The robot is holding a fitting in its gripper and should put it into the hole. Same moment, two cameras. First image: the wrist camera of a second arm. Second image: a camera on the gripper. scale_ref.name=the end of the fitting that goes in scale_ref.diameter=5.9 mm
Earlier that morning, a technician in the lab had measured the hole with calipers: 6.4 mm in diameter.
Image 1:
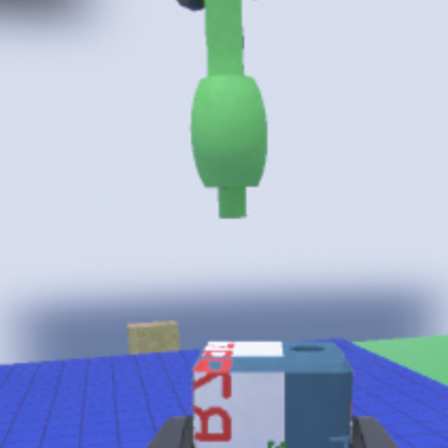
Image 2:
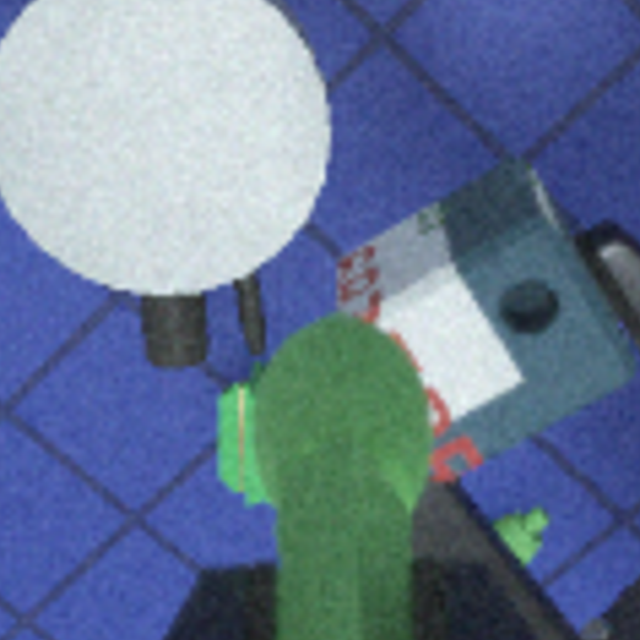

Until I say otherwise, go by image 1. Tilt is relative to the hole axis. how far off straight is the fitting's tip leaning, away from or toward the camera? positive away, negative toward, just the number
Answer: +3°
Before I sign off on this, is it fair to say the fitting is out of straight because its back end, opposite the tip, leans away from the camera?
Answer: No
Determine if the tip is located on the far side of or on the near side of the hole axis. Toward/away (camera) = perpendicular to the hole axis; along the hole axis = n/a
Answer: Far side
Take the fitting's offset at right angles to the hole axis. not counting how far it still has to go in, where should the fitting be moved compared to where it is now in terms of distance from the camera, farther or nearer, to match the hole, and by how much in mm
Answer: nearer, 17.6 mm
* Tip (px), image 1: (232, 218)
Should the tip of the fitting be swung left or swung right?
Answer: It should be swung left.
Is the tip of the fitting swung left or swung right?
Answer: It's swung right.
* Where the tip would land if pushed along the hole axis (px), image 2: (333, 247)
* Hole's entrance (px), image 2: (529, 307)
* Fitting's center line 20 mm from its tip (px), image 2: (342, 446)
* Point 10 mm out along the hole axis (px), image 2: (541, 345)
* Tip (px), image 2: (338, 338)
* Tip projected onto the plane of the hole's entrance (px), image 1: (233, 333)
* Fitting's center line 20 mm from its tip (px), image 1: (228, 118)
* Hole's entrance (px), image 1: (307, 348)
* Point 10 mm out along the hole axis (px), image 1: (307, 295)
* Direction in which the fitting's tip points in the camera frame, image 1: [0.04, 0.98, 0.21]
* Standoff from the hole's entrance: 24.5 mm
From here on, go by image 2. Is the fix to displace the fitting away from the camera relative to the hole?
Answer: Yes
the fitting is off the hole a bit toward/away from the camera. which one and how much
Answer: toward, 11.6 mm
